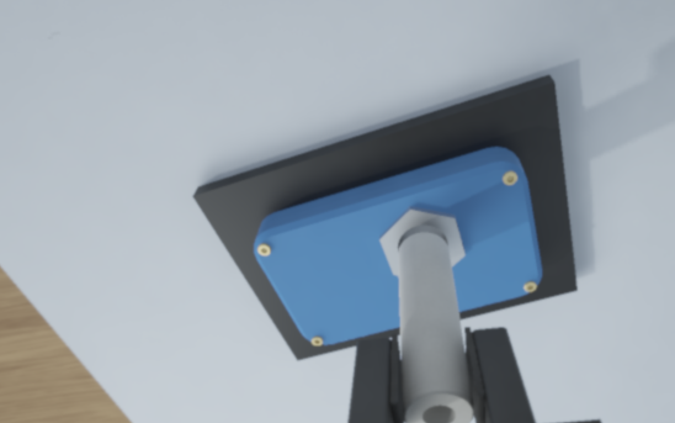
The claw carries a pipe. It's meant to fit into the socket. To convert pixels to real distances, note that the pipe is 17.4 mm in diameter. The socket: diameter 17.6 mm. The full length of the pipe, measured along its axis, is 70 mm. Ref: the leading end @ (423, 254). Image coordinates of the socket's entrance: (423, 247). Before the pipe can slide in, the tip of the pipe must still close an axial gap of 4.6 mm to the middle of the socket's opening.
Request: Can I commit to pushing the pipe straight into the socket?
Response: Yes. It's lined up and straight, so guide it straight in.
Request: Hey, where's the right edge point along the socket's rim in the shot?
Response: (448, 245)
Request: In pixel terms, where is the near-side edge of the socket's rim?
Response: (420, 225)
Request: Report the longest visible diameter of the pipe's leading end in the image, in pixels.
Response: 51
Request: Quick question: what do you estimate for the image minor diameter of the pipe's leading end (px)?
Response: 43
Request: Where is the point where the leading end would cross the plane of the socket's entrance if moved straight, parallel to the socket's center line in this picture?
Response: (423, 247)
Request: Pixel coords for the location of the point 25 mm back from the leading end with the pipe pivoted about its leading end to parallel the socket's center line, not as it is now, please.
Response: (428, 300)
